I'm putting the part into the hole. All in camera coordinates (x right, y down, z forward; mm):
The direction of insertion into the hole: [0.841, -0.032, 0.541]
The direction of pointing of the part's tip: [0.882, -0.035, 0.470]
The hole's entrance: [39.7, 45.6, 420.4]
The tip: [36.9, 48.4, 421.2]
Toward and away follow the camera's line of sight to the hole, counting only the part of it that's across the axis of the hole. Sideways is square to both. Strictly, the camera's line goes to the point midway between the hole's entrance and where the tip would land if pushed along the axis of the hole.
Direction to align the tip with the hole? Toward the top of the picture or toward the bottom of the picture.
Up
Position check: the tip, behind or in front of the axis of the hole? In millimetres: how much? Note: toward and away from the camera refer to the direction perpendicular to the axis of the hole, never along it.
2.6 mm behind
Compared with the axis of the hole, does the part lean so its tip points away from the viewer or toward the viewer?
Toward
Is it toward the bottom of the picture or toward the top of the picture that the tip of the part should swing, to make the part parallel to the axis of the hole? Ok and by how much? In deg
1° up
